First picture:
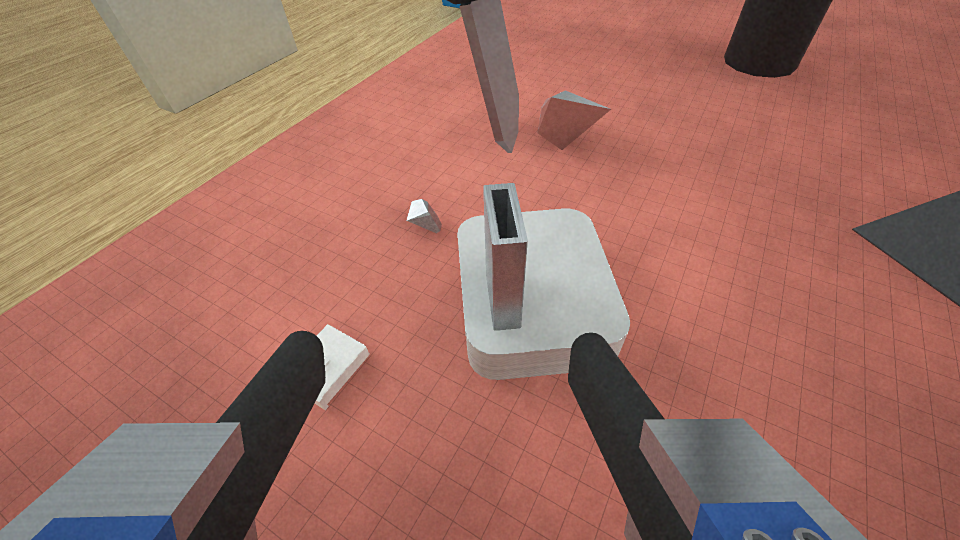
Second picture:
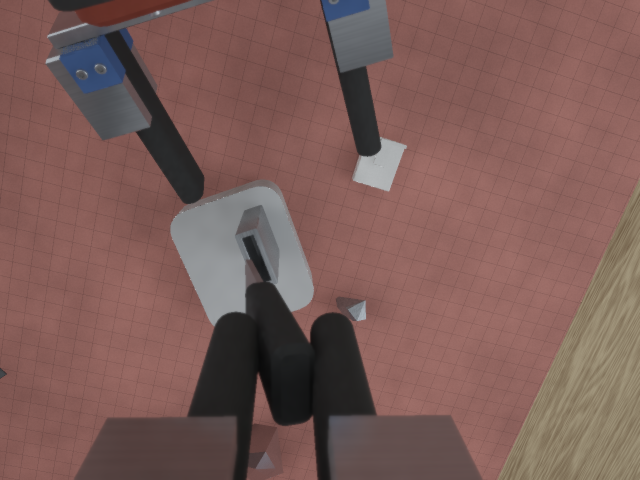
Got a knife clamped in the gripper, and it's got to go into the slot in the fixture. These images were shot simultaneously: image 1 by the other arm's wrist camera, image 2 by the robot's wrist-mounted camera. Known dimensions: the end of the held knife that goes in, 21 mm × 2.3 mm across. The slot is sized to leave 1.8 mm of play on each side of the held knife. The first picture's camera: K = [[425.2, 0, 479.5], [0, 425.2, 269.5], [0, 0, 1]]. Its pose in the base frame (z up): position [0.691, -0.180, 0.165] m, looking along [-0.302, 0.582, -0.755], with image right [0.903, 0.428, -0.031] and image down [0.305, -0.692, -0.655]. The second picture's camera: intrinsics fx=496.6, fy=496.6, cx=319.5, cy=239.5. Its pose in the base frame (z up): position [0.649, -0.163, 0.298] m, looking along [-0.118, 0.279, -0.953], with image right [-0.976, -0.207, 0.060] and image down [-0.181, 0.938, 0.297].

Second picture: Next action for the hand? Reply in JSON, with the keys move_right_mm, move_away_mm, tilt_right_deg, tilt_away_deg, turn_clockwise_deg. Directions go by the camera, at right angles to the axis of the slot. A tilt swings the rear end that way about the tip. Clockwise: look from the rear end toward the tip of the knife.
{"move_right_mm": 2.8, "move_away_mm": 0.7, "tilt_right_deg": -11, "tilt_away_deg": 7, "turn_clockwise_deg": -20}
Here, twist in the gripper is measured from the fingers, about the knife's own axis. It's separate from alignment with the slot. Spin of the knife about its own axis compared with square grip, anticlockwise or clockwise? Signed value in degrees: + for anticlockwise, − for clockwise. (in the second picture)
1
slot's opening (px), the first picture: (504,211)
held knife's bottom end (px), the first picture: (513,142)
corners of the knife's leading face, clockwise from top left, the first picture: (514,132), (518,131), (512,152), (508,153)
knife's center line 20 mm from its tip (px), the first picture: (498,74)
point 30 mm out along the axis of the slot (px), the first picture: (505,130)
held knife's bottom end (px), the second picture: (246,278)
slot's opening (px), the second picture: (256,259)
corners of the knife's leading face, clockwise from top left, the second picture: (245,267), (247,267), (248,289), (245,289)
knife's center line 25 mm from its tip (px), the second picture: (254,297)
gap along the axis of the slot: 27.5 mm
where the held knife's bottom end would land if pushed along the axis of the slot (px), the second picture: (251,257)
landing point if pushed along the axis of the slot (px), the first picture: (511,215)
